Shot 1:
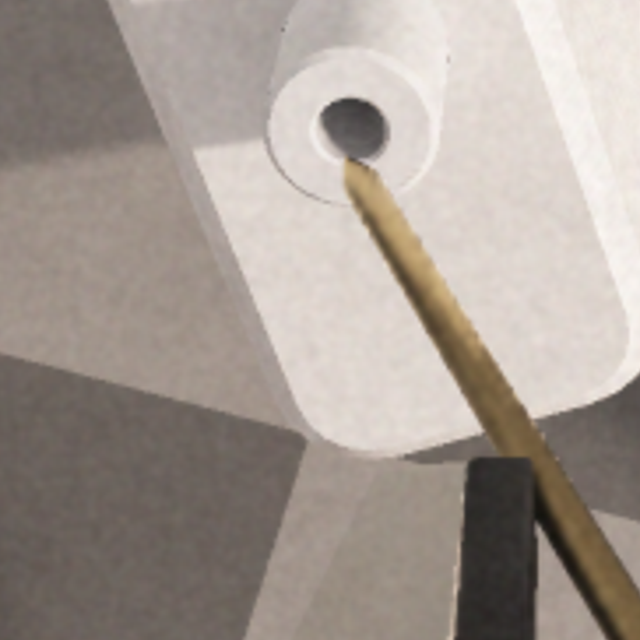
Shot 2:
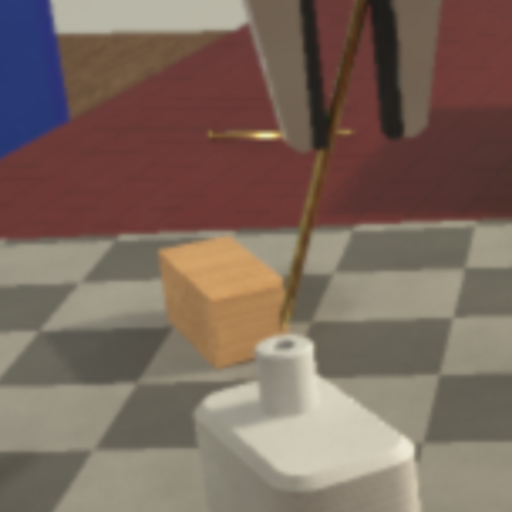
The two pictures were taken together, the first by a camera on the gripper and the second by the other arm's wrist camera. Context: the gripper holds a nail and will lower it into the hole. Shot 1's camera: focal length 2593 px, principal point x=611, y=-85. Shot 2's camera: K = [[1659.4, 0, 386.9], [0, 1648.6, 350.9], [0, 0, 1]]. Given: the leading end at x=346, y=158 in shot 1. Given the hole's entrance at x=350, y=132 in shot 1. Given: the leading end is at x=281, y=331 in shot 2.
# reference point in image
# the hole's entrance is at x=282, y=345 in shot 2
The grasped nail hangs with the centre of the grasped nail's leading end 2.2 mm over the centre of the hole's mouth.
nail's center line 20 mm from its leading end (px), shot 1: x=472, y=366
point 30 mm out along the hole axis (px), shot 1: x=281, y=493
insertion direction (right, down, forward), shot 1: [-0.01, -0.36, 0.93]
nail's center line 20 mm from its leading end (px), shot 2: x=313, y=201
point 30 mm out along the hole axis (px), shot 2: x=259, y=146
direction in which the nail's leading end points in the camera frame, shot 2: [-0.24, 0.92, 0.30]
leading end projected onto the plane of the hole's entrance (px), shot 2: x=283, y=345
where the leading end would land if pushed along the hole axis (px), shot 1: x=350, y=137
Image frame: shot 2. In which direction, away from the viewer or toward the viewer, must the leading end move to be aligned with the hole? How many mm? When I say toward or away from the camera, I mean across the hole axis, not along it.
0 mm
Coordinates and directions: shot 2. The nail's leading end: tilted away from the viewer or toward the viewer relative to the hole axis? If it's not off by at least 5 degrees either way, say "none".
none
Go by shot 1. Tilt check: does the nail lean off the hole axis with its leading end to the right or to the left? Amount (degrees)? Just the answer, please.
19 degrees left
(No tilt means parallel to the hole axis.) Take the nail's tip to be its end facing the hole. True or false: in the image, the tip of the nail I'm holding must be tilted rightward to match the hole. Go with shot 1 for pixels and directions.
True
